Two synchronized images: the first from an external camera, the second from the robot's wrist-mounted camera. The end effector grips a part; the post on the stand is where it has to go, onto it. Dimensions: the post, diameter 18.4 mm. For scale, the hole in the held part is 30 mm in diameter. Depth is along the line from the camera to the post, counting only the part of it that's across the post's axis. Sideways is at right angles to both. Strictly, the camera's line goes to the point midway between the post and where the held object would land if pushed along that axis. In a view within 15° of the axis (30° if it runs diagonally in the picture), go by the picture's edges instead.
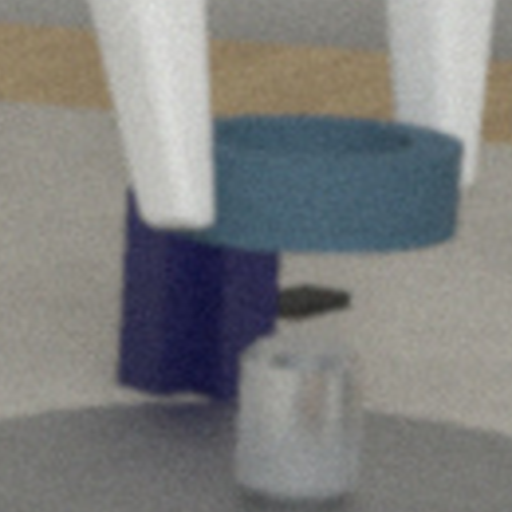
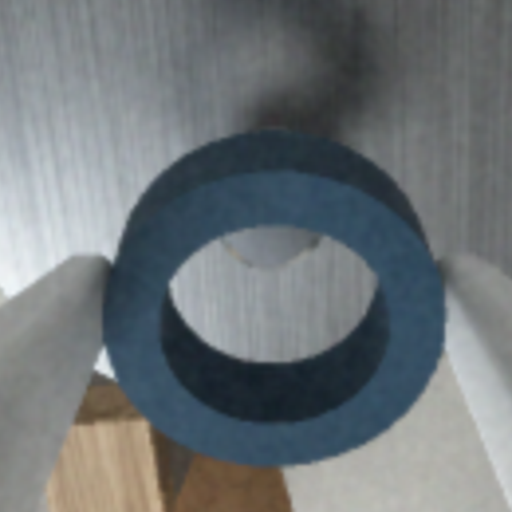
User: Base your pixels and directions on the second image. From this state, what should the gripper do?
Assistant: It's lined up and straight, so guide it straight on.
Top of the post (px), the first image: (304, 346)
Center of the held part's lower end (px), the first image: (306, 226)
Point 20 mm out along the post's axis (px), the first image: (312, 223)
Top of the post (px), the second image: (270, 226)
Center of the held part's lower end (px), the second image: (273, 275)
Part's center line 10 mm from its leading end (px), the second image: (274, 312)
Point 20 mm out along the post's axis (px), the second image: (270, 289)
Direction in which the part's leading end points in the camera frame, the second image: [-0.02, -0.38, 0.92]
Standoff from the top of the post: 19.2 mm
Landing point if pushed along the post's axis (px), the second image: (272, 216)
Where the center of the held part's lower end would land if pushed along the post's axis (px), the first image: (298, 343)
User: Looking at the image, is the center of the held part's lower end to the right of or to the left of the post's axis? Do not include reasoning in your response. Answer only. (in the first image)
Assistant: Left
